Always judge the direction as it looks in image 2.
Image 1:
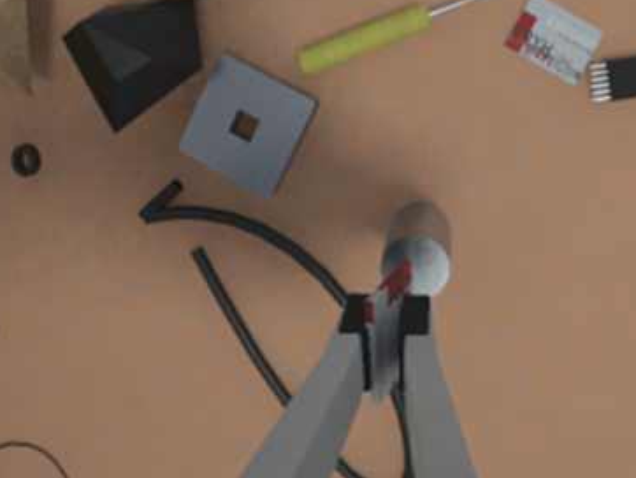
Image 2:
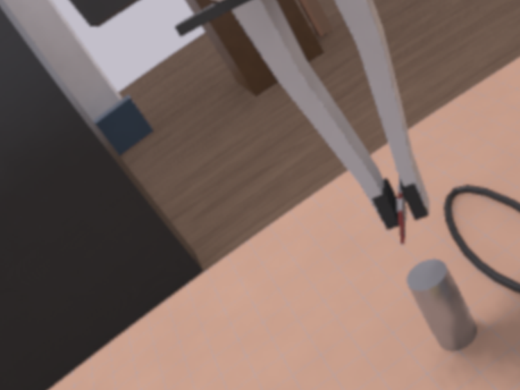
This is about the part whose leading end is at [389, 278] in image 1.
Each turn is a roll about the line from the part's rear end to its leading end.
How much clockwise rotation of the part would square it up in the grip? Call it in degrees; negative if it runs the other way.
-19

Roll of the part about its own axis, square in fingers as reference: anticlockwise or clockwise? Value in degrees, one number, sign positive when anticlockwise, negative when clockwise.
-19
